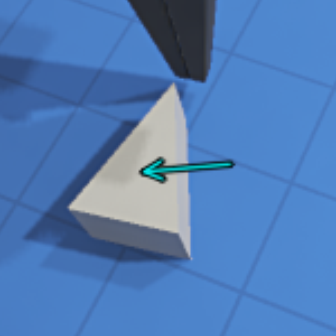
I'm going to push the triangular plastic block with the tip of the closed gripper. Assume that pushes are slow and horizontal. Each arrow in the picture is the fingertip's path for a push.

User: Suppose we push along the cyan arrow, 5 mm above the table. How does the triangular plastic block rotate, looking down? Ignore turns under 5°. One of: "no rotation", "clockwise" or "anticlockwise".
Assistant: anticlockwise
